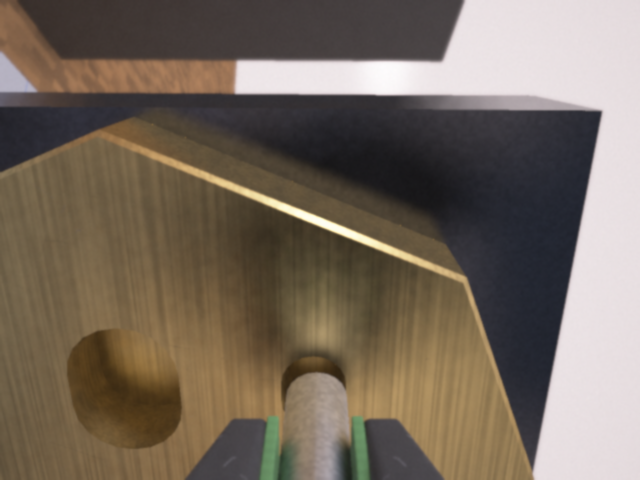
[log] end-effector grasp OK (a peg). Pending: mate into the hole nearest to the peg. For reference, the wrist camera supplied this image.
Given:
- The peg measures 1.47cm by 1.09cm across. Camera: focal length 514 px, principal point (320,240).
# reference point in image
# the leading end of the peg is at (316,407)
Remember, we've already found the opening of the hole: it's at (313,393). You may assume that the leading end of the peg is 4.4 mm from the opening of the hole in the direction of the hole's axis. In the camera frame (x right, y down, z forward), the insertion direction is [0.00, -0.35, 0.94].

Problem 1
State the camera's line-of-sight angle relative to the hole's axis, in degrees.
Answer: 37

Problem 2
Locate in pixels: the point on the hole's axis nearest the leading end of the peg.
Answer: (313,408)

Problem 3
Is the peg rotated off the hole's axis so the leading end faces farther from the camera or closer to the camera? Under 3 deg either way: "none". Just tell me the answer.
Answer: none

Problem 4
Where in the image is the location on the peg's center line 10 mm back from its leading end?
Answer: (315,447)

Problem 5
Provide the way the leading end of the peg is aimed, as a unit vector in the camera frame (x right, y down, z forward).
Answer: [0.01, -0.34, 0.94]

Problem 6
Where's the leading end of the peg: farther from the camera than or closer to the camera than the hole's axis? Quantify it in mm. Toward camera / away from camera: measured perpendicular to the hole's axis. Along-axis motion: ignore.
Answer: 0 mm

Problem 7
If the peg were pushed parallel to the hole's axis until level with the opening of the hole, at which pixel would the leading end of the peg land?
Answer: (316,391)
